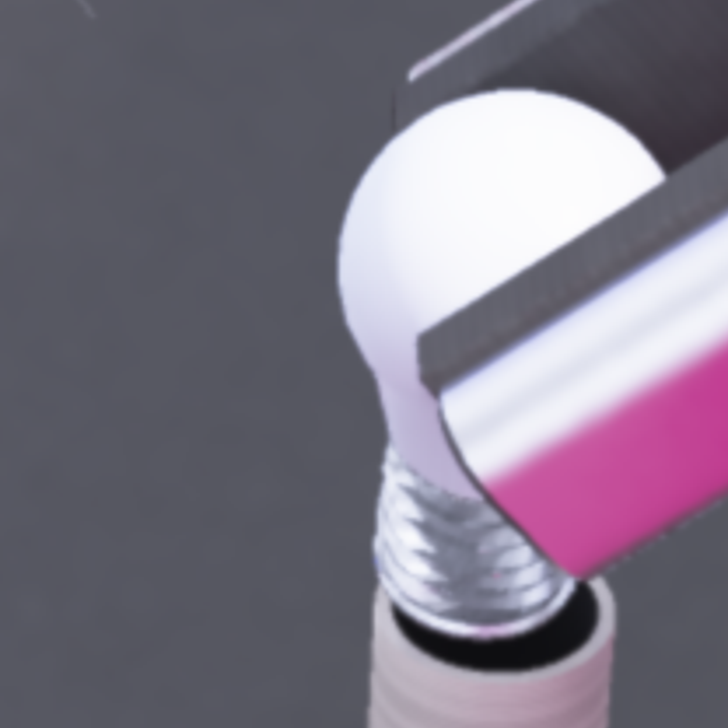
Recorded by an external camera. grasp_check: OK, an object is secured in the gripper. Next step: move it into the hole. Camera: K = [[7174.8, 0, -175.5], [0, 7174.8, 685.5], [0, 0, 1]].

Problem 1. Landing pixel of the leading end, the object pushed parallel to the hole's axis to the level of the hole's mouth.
(472,606)
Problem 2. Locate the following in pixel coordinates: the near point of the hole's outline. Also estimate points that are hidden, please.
(491,673)
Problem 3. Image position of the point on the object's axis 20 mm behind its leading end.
(496,399)
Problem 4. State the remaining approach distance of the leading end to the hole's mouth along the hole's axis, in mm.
4 mm
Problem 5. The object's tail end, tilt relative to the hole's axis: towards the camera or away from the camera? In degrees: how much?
8° towards
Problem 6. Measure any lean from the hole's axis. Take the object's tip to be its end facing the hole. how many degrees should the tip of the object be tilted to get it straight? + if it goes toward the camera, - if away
+8°
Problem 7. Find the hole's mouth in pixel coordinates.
(495,607)
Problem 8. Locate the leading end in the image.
(474,570)
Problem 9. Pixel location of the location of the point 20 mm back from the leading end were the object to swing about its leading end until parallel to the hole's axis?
(486,377)
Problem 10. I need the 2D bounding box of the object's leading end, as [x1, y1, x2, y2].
[381, 504, 566, 637]
